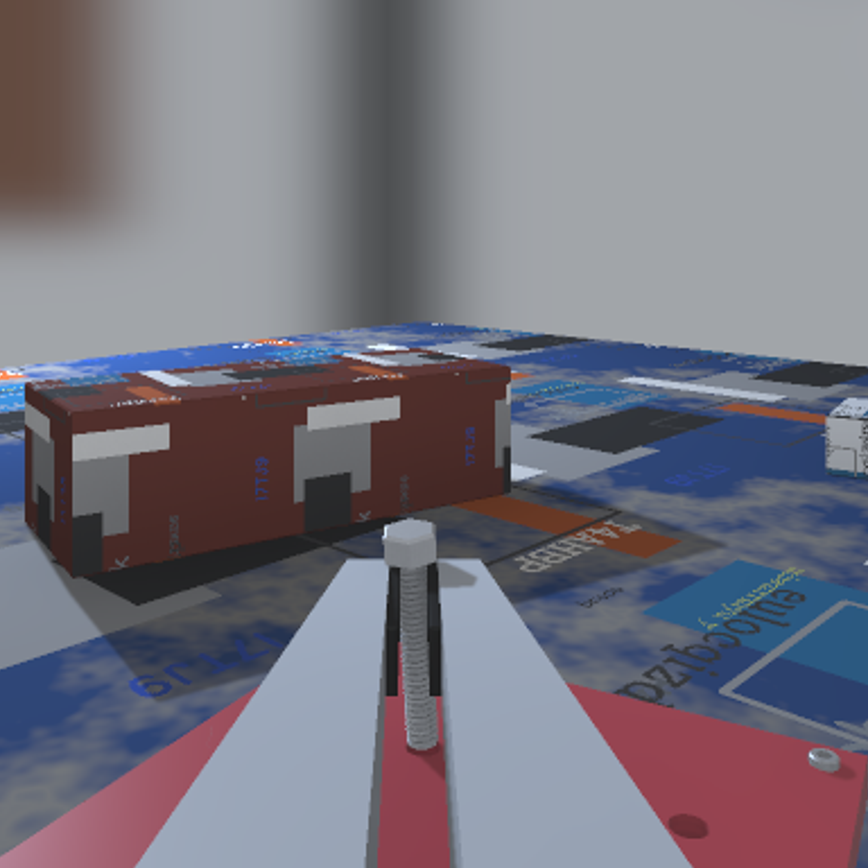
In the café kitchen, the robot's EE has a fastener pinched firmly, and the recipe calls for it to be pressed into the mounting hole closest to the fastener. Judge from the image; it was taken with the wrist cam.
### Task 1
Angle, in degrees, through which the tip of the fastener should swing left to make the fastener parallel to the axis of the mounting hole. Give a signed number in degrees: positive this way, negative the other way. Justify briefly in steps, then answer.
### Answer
Tip at (422, 740)
30 mm back along its center line: (410, 554)
If it were straight, that would be at (422, 547)
The difference has a component of 11.8 px left
At about 6.51 px/mm, that's 11.8 / 6.51 = 1.8 mm
Its top leans asin(1.8 / 30) = 3° that way, so its tip points right
So: 3

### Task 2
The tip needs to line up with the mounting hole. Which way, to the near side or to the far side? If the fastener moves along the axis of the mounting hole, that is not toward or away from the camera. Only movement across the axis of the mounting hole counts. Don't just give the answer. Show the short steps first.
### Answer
Tip at (422, 740), mounting hole at (423, 746)
Gap along the axis ≈ 0.4 mm
Pushed straight in, it lands at (422, 743)
Its miss has a component of 3.8 px to the far side
Scale that way ≈ 3.46 px/mm
Offset = 3.8 / 3.46 = 1.1 mm
So: near side

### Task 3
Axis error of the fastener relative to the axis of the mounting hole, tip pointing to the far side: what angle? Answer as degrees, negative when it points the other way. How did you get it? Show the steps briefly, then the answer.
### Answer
If it were straight, the fastener would be seen about 62° from end-on
It's seen about 57° from end-on
Its top leans 62 - 57 = 5° to the near side, so its tip points to the far side
So: 5

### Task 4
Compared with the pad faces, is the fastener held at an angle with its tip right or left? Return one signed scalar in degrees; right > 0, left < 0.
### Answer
4

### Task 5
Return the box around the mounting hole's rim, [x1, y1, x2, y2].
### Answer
[405, 737, 440, 756]

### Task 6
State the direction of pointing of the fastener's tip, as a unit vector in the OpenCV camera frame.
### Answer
[0.06, 0.99, 0.09]

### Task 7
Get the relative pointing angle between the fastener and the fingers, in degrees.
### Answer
85 deg
